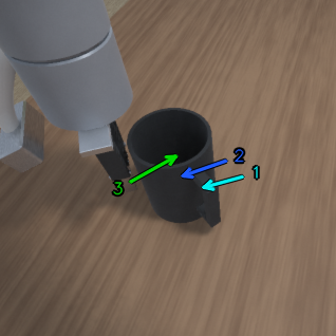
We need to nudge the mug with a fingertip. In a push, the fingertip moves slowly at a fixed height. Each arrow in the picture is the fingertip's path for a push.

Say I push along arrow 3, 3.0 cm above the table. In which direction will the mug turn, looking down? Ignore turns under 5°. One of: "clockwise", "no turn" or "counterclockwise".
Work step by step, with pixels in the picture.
The push goes from [130, 181] to [175, 156].
In the picture, it goes mostly right.
The center of mass is at [181, 175]. Projected to the push's height, it's at [183, 182].
The push's line passes above the center of mass.
Pushing right, above the center of mass, turns it clockwise.
Answer: clockwise
